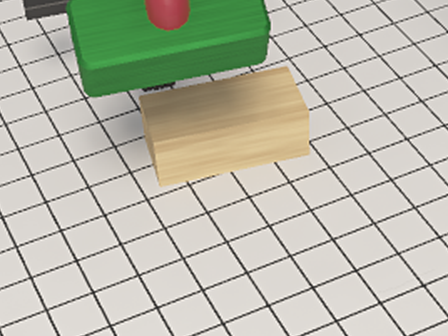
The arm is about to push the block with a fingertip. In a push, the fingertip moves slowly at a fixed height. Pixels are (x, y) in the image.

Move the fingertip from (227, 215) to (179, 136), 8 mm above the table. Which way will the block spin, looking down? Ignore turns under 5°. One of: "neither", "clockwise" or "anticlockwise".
clockwise
